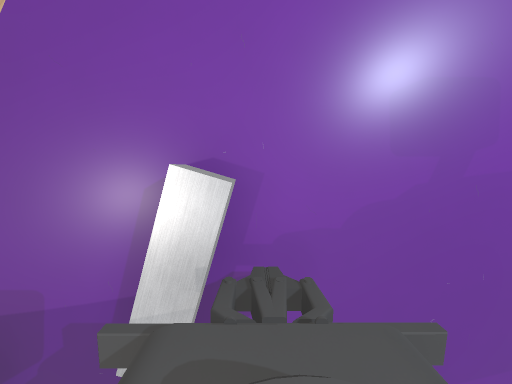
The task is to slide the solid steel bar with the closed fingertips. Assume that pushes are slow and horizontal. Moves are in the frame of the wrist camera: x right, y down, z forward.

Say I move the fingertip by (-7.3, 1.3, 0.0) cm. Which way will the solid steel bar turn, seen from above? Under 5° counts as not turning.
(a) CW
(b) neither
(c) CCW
a
